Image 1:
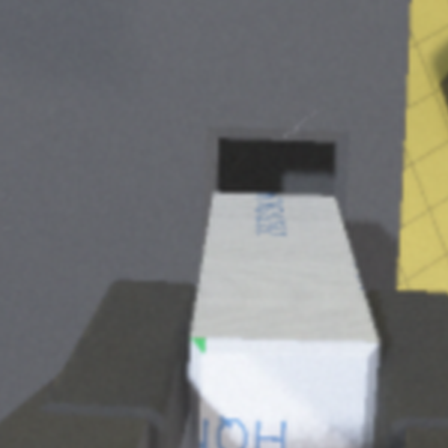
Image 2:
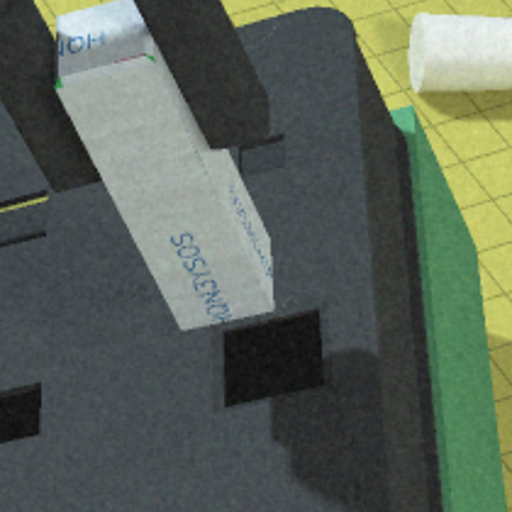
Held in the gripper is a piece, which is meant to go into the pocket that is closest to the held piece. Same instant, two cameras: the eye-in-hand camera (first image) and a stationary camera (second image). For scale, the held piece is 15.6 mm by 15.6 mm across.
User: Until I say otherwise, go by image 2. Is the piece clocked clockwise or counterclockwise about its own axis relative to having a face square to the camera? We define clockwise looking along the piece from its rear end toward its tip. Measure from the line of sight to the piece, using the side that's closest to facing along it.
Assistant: clockwise
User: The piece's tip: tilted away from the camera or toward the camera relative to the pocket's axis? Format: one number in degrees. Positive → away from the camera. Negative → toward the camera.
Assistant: 2
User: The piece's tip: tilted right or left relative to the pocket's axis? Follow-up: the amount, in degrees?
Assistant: left, 1°
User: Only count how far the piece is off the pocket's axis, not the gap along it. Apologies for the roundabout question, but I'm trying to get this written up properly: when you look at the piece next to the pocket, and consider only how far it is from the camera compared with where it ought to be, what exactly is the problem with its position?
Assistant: It's too close to the camera
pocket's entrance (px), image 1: (275, 199)
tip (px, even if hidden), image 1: (271, 251)
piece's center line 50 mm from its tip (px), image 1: (279, 384)
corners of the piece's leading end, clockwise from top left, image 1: (221, 199), (326, 202), (321, 302), (218, 300)
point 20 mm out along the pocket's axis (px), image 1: (273, 226)
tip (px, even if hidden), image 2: (228, 288)
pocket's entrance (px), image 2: (270, 354)
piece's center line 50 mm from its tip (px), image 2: (127, 86)
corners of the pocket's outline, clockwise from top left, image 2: (220, 327), (317, 304), (322, 382), (222, 404)
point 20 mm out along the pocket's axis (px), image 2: (230, 279)
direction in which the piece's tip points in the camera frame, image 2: [0.43, 0.66, 0.62]
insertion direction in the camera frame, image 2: [0.45, 0.67, 0.59]
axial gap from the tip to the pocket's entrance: 21 mm
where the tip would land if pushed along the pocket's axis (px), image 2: (270, 368)
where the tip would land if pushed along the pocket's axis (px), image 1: (274, 219)
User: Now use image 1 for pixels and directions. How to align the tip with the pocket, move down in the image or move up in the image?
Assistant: up
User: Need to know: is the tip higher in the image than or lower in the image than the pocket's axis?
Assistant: lower
